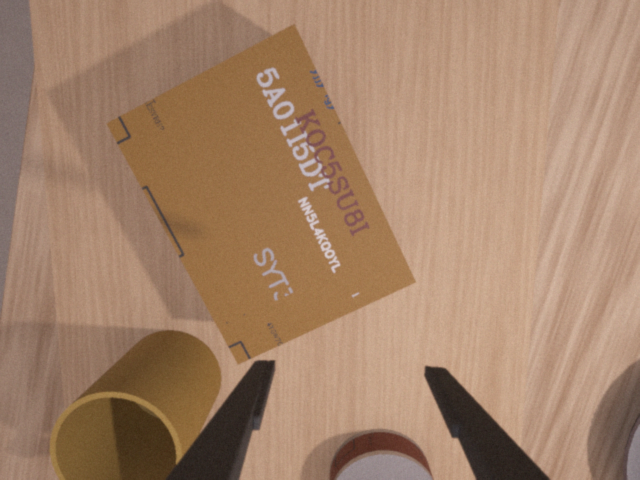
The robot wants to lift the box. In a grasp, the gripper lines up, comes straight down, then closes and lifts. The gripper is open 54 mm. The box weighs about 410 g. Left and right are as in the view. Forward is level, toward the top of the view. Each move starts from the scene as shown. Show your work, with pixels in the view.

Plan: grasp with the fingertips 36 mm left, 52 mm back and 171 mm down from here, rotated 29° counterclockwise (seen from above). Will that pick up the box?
Open fingertips: (258, 349) and (322, 318)
Their height above the table: 29 mm
Way in: clear.
Between the pads: nothing. They close 8 mm to the side of it.
Answer: No.

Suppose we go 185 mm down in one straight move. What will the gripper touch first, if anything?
Path of the gripper's tip: (349, 367) to (339, 262)
Height above the table: 200 mm to 15 mm
After 125 mm, a finger hits the box at (387, 280).
Answer: The box
